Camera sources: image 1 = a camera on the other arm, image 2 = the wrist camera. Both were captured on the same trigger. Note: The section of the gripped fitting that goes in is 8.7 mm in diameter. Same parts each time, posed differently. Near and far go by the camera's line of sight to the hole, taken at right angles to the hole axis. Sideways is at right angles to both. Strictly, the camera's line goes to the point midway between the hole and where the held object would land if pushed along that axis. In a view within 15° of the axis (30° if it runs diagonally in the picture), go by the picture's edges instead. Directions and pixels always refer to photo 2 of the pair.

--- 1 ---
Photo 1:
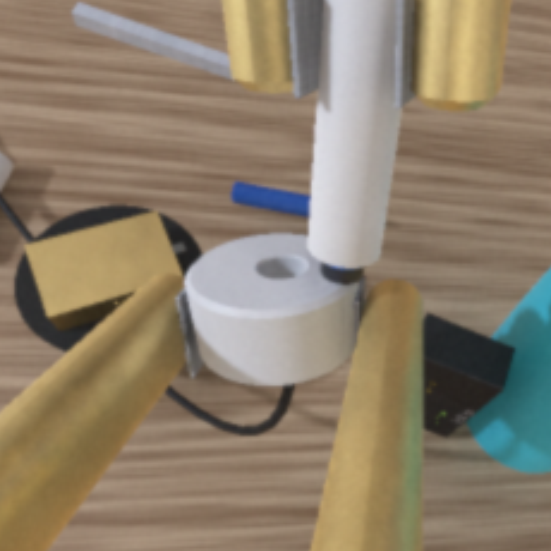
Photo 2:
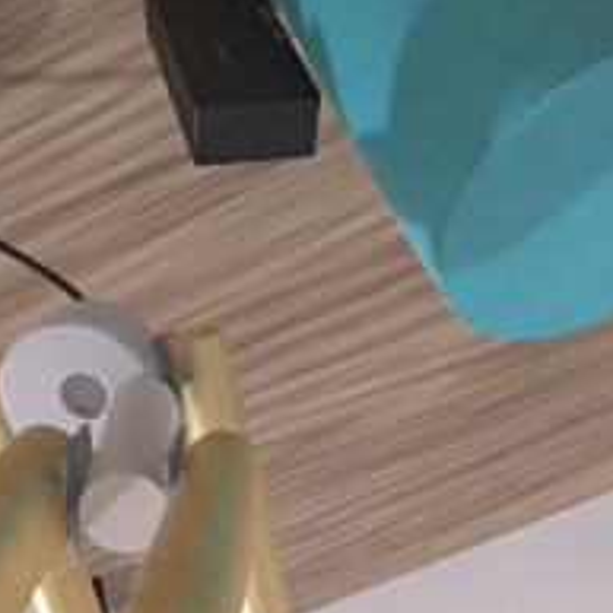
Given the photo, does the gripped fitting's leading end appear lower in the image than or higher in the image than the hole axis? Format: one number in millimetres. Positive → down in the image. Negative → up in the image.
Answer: 0.4
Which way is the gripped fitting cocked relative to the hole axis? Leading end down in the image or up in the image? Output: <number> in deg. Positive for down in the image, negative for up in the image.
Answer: -0.5
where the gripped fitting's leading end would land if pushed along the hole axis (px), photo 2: (146, 398)
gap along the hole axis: 0.7 mm

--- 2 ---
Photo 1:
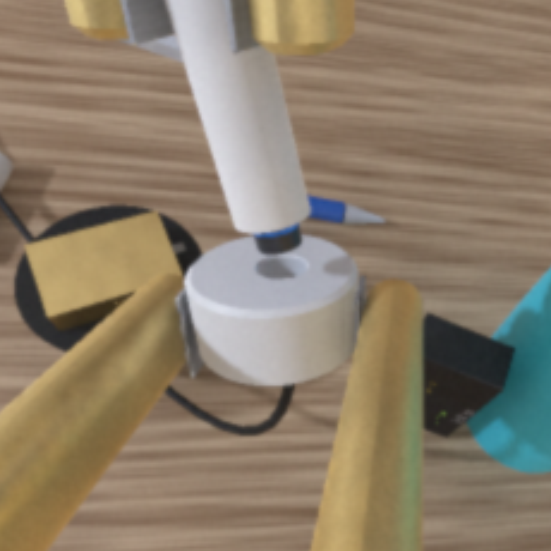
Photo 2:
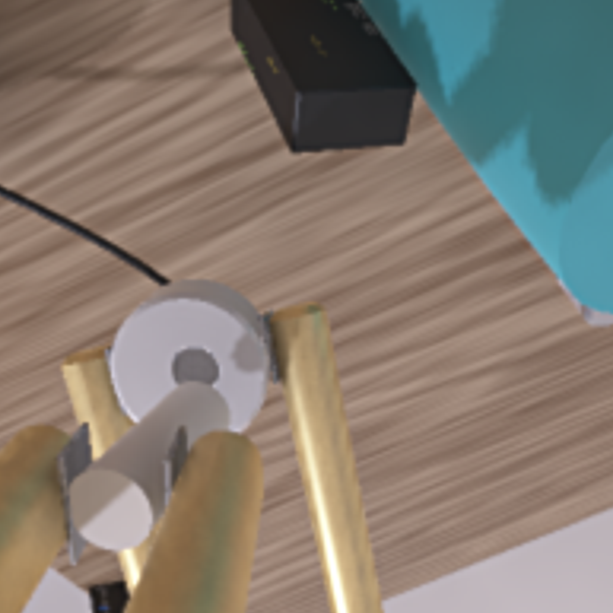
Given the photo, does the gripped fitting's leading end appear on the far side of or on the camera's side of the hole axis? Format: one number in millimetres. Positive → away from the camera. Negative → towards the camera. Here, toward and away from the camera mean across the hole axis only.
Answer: 3.6
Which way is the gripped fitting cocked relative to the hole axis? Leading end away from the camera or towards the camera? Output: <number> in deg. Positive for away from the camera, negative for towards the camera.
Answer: -4.3
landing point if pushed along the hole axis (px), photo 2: (210, 394)
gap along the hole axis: 7.6 mm
